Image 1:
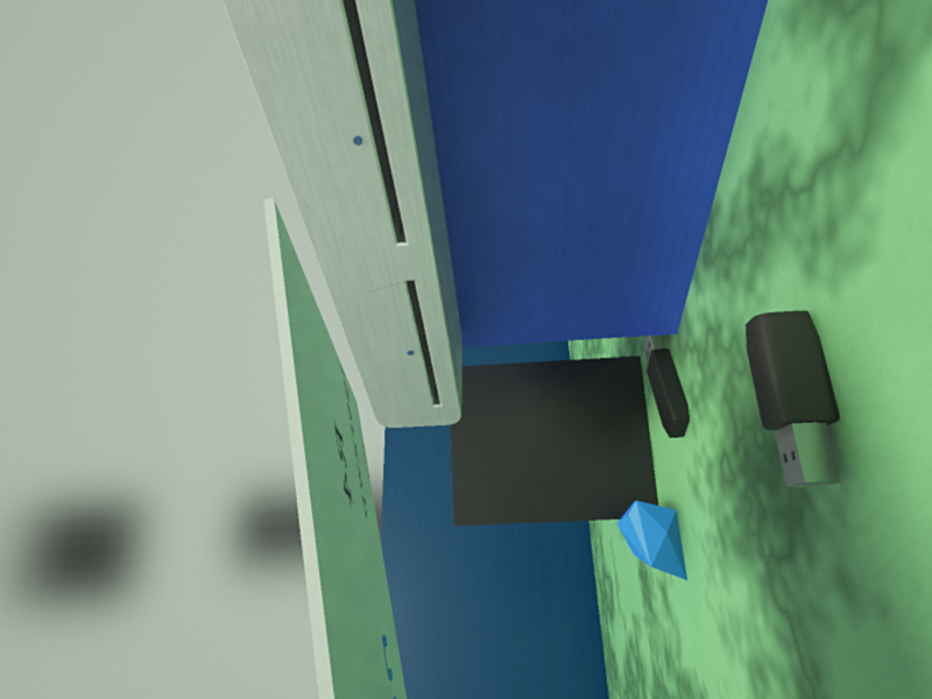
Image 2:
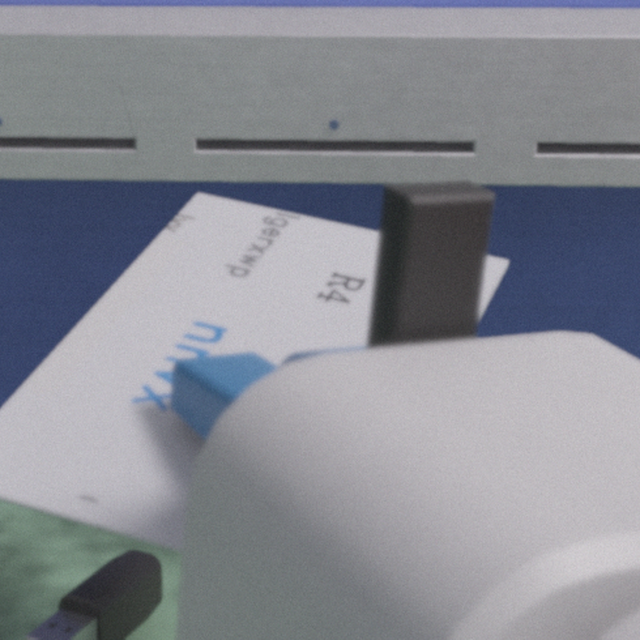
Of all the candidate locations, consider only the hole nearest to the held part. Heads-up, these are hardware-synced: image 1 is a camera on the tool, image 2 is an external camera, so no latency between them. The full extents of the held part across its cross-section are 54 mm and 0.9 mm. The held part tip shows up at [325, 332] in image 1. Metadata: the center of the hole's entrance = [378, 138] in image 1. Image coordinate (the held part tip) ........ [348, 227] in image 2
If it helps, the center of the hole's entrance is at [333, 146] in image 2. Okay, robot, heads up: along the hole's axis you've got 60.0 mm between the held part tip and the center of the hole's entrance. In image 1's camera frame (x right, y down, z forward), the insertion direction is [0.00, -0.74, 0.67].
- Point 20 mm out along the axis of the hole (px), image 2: [331, 170]
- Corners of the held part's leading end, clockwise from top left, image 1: [267, 207], [277, 206], [355, 399], [350, 400]
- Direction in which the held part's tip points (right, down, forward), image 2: [0.37, -0.46, 0.81]
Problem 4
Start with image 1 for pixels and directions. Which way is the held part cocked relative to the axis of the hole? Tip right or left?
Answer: Left
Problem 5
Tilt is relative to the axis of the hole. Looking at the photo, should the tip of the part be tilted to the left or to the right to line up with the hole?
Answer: To the right.
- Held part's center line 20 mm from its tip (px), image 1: [347, 478]
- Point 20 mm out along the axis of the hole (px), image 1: [367, 191]
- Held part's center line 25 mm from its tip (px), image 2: [296, 300]
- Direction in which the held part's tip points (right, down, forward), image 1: [-0.23, -0.88, 0.41]
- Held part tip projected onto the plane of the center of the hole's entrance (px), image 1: [374, 120]
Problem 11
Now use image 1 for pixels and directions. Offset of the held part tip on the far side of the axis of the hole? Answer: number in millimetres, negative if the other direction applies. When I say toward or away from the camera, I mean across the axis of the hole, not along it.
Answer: -3
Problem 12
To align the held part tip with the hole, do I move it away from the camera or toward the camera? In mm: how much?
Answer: Away, 3 mm
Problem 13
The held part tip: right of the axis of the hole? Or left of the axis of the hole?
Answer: Left
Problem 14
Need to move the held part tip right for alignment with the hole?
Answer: Yes
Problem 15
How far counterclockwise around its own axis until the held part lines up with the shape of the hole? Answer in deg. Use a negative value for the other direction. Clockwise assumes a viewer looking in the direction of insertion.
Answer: +5
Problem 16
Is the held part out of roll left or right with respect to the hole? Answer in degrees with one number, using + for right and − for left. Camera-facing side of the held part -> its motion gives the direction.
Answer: +5
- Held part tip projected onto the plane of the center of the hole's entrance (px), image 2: [353, 146]
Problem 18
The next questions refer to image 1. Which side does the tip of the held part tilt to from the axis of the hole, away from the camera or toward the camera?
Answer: Toward
